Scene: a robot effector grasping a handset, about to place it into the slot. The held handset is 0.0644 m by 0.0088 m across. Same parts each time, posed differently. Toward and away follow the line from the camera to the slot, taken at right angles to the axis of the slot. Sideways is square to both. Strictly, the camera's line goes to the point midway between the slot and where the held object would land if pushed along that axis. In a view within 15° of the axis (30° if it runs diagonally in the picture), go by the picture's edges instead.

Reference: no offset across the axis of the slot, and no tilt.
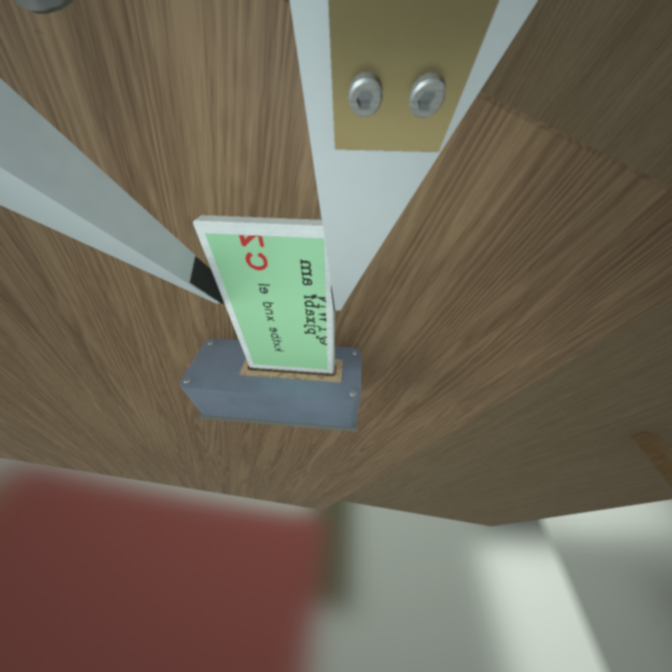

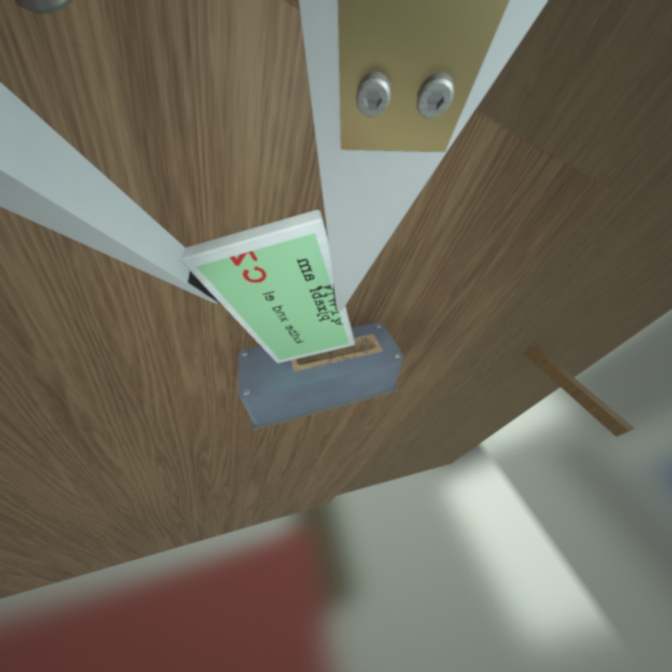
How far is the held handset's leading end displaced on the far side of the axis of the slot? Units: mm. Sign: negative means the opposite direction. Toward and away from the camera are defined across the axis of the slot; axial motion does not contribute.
-5.2
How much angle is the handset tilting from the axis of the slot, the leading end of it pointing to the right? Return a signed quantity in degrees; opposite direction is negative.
12
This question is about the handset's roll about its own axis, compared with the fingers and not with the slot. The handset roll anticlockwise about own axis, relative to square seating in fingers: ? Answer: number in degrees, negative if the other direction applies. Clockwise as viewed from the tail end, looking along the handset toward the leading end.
14

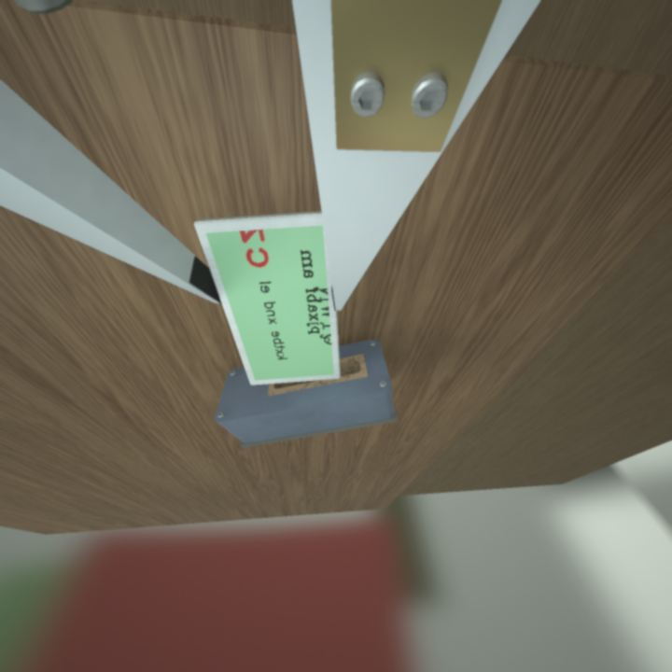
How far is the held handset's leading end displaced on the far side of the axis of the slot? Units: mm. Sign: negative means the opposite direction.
-0.8
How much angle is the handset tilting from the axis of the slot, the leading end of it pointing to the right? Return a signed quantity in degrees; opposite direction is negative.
-14
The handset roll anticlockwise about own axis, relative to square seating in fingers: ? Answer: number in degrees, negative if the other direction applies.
7

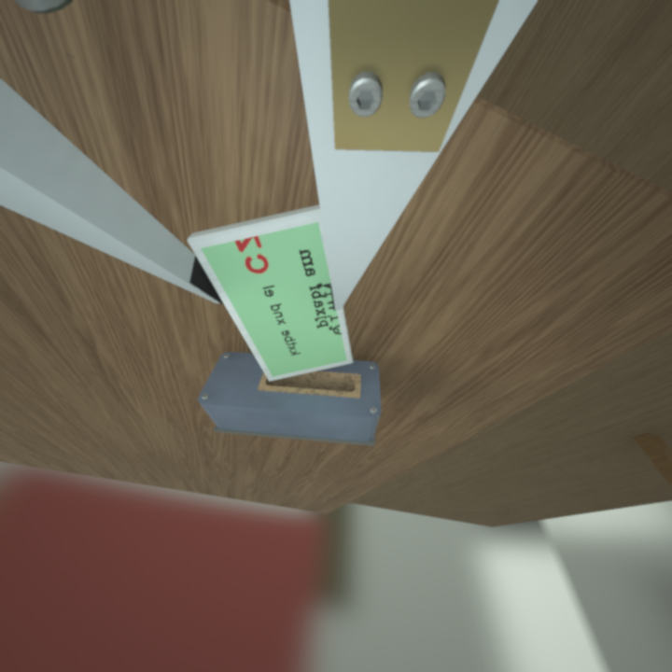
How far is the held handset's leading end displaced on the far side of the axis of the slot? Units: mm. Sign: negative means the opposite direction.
5.9
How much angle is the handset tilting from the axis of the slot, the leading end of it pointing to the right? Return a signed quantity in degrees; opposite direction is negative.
10
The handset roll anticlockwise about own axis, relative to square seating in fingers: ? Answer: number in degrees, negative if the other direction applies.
13

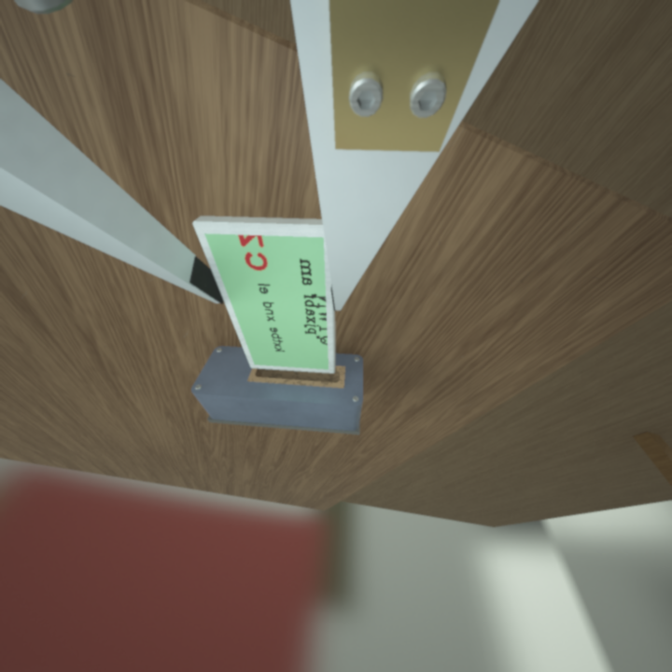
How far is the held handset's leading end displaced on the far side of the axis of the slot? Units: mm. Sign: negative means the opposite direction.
-2.1
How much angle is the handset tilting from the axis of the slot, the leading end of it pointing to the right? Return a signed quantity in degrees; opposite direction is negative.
0
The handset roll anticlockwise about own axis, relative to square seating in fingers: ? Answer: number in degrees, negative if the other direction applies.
0
